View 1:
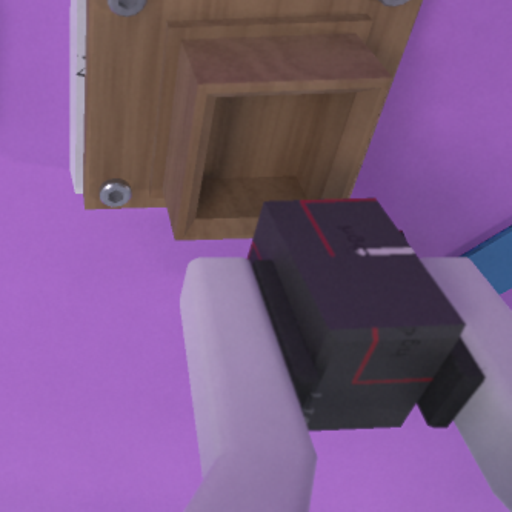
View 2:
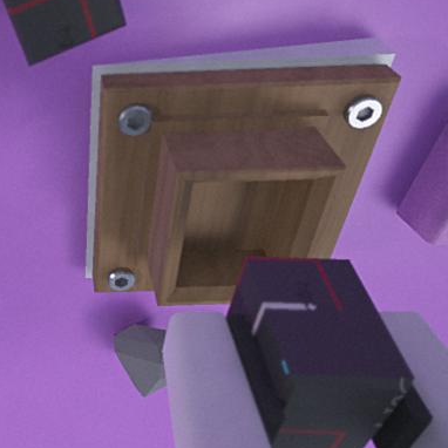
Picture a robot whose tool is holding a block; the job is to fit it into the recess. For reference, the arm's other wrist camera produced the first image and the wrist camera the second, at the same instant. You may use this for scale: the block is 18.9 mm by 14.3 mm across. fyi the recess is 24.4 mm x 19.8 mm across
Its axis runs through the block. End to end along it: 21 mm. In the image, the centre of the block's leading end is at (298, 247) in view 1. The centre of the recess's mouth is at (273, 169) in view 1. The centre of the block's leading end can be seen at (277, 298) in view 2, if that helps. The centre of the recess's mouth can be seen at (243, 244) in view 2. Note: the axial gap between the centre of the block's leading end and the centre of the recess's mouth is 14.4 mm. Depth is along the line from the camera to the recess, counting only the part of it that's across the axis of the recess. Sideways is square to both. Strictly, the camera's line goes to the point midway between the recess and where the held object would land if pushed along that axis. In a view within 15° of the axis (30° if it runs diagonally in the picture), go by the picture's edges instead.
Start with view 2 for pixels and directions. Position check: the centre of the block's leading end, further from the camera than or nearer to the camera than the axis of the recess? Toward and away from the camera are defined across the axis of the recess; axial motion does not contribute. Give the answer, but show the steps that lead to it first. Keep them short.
View 2: leading end at (277, 298), recess at (243, 244)
View 1: leading end at (298, 247), recess at (273, 169)
Let g be the gap along the axis, d the offset away from view 2's camera, and s the offset to the right in view 2
s ≈ 1.3 mm
In view 2 it looks 9.3 mm out along the axis: 0.71 g + 0.7 d - 0.01 s = 9.3
In view 1 it looks 10.9 mm out along the axis: 0.7 g - 0.71 d = 10.9
Solving: g = 14.3 mm, d = -1.2 mm
Answer: nearer
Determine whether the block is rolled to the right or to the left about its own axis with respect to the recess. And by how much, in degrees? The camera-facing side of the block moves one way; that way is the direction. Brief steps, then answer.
Across its leading end, its midline runs from (235, 296) to (318, 299)
Matched to the recess, that would run from (235, 297) to (319, 298)
So it's rolled about 2° to the right
Answer: 2 degrees right
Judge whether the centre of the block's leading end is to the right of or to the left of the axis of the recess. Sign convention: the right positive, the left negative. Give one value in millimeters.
1.3
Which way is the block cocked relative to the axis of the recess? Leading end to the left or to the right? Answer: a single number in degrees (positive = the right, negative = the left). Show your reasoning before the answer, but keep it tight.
Leading end at (277, 298)
20 mm back along its center line: (322, 416)
If it were straight, that would be at (331, 414)
The difference has a component of 8.7 px to the left
At about 8.47 px/mm, that's 8.7 / 8.47 = 1.0 mm
Its tail end leans asin(1.0 / 20) = 3° that way, so its leading end points to the right
Answer: 3
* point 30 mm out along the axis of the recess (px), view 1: (351, 336)
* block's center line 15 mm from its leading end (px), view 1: (346, 339)
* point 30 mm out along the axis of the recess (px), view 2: (309, 393)
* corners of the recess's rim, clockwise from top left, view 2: (196, 190), (320, 185), (283, 292), (177, 295)
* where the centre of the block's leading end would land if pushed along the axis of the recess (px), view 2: (248, 237)
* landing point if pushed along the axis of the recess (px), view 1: (267, 177)
